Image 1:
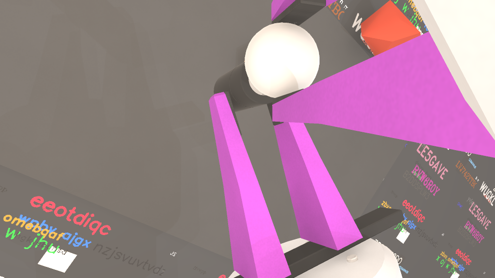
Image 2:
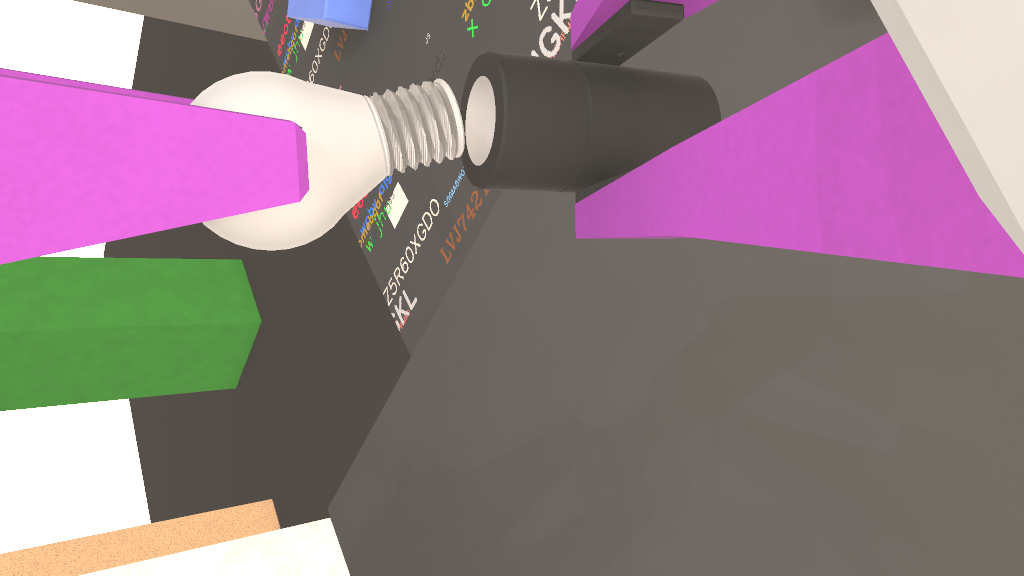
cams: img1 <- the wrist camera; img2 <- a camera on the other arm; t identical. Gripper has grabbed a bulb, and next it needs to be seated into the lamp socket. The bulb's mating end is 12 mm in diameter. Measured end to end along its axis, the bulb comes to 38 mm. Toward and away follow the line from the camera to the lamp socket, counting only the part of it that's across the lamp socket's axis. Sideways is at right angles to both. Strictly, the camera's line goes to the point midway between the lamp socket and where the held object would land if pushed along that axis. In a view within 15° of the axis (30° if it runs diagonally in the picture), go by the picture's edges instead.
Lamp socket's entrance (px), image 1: [263, 79]
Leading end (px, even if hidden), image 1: [268, 78]
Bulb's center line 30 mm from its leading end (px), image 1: [284, 58]
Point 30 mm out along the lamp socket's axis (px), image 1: [302, 63]
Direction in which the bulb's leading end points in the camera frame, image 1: [-0.10, 0.03, 0.99]
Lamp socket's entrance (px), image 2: [479, 121]
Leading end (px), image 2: [450, 118]
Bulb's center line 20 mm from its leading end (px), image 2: [316, 151]
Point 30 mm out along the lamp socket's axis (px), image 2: [268, 105]
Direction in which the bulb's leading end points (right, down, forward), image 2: [0.91, -0.30, 0.29]
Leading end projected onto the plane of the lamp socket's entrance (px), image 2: [480, 120]
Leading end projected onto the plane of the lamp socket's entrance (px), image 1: [263, 80]
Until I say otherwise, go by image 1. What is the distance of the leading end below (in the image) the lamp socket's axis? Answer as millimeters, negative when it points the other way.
0.3
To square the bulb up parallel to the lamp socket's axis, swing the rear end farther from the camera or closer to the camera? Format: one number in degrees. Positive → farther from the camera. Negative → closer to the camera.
15.3
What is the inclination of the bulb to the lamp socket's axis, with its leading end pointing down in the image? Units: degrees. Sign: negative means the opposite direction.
7.3
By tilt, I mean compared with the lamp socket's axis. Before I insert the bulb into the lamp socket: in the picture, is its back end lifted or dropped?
Lifted
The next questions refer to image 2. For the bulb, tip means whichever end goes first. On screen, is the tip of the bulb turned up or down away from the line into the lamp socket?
up
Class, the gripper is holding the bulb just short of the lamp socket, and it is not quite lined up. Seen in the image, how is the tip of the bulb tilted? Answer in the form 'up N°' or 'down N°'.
up 16.9°
